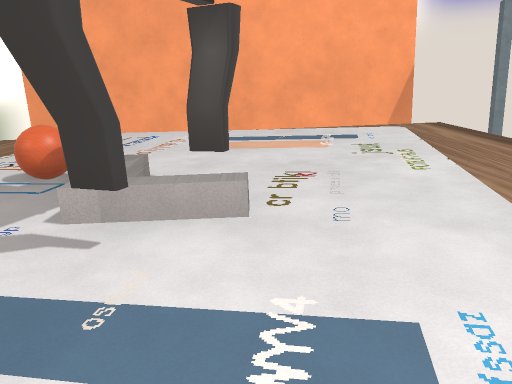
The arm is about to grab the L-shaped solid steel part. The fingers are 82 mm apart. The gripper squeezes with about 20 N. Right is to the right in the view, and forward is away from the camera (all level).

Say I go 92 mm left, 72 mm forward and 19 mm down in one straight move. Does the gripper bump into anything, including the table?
Yes.
